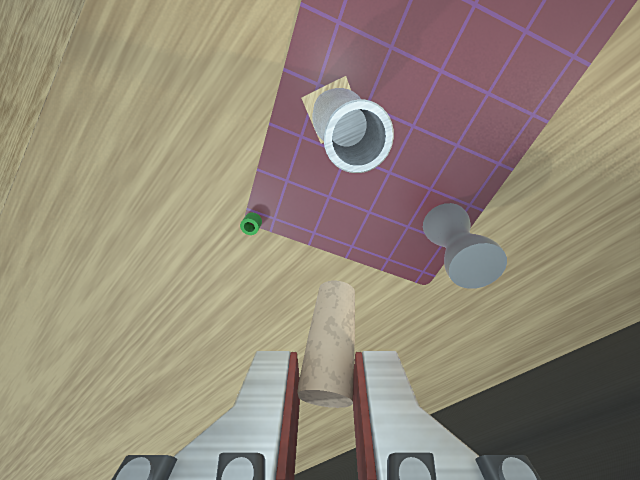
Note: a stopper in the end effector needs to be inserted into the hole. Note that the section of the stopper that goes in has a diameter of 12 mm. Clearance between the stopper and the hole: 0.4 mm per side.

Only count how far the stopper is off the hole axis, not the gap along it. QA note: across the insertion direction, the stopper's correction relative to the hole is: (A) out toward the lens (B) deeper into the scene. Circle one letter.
A
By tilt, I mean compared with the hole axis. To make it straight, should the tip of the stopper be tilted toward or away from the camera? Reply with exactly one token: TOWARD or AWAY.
AWAY
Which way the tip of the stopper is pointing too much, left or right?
It points too much to the right.
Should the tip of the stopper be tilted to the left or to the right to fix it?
The tip should be tilted to the left.
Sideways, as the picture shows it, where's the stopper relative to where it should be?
Too far left
